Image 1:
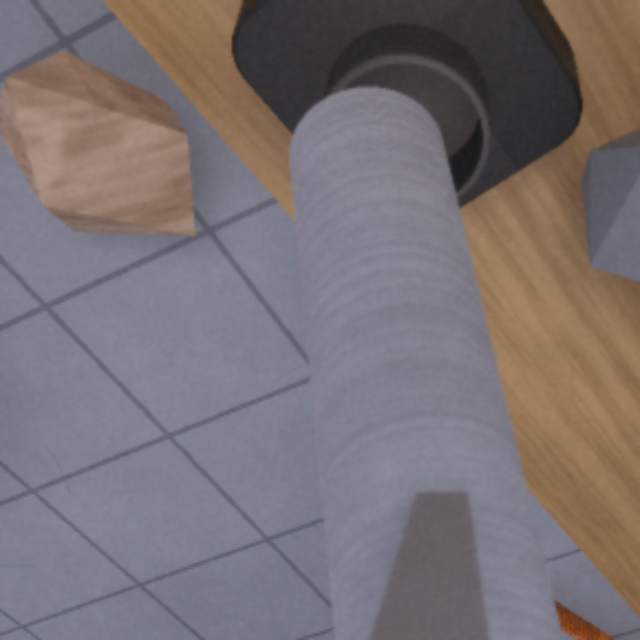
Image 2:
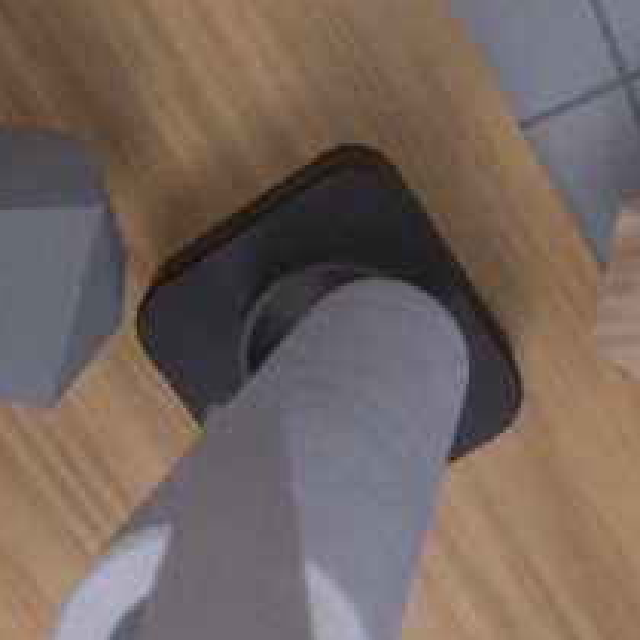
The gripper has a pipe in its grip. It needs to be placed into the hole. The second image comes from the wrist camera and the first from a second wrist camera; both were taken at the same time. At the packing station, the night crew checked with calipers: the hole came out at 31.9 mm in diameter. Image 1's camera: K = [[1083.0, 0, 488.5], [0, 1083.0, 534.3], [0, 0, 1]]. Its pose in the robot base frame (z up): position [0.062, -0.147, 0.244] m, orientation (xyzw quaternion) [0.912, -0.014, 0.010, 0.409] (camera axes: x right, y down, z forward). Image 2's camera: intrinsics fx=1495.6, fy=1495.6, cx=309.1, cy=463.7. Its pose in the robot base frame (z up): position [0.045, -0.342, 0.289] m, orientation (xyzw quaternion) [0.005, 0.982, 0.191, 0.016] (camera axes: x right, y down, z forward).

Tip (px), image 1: (367,158)
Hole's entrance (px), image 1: (406,139)
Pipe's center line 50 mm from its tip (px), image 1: (396,327)
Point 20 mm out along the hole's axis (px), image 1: (403,191)
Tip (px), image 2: (379,368)
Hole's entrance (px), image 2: (335,358)
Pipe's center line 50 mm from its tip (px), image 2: (336,446)
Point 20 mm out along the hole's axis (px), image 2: (334,395)
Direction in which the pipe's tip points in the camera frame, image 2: [0.16, -0.28, 0.94]
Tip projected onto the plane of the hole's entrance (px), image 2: (378,356)
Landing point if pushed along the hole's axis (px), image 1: (369,142)
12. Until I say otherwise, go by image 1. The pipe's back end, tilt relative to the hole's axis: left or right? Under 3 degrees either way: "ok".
Right
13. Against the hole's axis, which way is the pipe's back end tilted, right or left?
Right
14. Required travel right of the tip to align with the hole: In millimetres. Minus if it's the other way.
7
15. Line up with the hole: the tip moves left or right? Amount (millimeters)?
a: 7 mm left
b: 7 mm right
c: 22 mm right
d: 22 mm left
b
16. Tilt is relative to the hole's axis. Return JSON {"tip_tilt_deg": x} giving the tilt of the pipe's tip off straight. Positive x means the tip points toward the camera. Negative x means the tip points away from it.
{"tip_tilt_deg": 4}
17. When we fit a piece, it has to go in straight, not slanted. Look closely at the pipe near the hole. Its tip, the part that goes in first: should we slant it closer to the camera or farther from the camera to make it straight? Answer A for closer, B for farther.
B
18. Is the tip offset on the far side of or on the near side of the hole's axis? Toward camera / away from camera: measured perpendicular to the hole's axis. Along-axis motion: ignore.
Far side
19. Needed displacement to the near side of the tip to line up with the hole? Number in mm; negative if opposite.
1
